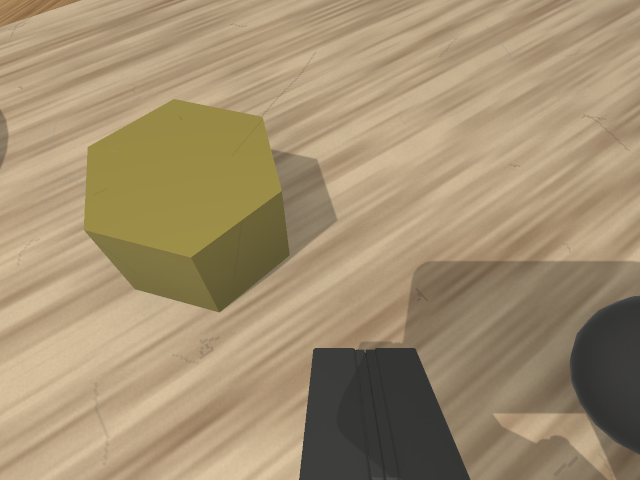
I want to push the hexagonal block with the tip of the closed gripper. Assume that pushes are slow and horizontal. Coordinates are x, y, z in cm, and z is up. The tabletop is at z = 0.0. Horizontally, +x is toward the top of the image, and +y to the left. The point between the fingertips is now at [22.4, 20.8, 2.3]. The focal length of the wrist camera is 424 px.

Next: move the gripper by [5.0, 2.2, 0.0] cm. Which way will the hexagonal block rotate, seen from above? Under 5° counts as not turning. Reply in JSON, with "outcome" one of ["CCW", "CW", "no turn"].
{"outcome": "CCW"}
